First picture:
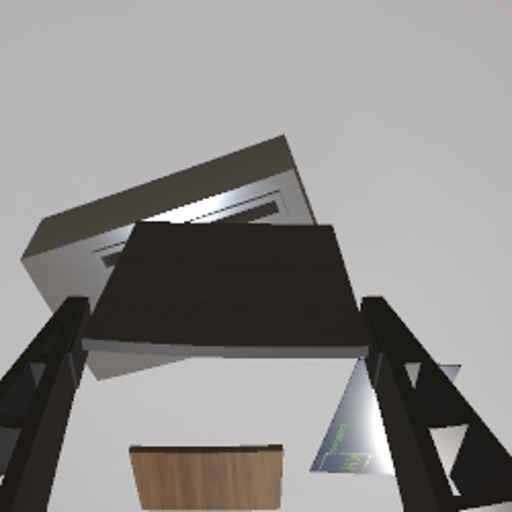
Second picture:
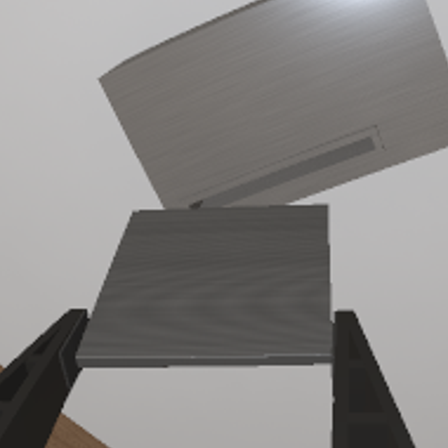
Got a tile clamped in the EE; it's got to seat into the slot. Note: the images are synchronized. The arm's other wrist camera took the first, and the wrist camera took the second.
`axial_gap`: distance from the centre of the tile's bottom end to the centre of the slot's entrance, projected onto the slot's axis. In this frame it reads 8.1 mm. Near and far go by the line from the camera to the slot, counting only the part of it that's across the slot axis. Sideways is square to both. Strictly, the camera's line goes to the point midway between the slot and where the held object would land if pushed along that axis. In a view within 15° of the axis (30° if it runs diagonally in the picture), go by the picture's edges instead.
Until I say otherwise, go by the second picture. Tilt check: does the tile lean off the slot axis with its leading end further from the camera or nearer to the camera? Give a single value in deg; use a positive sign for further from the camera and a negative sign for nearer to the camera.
-6
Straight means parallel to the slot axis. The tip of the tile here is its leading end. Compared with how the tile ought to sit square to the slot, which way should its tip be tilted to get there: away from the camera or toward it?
Away from the camera
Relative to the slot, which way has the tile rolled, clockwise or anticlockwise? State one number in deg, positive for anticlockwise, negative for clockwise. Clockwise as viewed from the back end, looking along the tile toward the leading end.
-21
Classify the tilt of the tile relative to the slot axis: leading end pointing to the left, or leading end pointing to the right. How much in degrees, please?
Left, 5 deg
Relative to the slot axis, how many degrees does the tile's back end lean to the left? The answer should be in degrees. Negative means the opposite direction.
-5
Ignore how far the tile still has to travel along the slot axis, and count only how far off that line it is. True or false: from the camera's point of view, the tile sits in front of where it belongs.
False
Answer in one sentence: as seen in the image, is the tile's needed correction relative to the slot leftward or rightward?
Its needed correction is rightward.
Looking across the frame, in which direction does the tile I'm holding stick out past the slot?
To the left.
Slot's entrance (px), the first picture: [187, 236]
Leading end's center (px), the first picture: [233, 227]
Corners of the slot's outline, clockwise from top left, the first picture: [100, 257], [275, 200], [279, 211], [106, 267]
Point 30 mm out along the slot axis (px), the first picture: [181, 288]
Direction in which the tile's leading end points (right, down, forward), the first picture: [0.05, -0.22, 0.97]
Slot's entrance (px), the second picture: [279, 177]
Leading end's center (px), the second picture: [229, 211]
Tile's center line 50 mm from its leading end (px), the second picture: [209, 312]
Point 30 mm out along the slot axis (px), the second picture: [268, 216]
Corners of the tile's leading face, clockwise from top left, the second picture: [133, 210], [328, 203], [328, 213], [134, 219]
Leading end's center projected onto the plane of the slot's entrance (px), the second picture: [233, 201]
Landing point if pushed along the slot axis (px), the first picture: [233, 215]
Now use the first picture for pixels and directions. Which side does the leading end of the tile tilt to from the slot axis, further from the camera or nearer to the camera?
Further
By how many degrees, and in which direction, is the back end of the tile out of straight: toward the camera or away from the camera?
7°, toward the camera
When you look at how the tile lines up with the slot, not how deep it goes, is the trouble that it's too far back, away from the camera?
No
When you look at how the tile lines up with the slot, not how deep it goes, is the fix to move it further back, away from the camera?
Yes
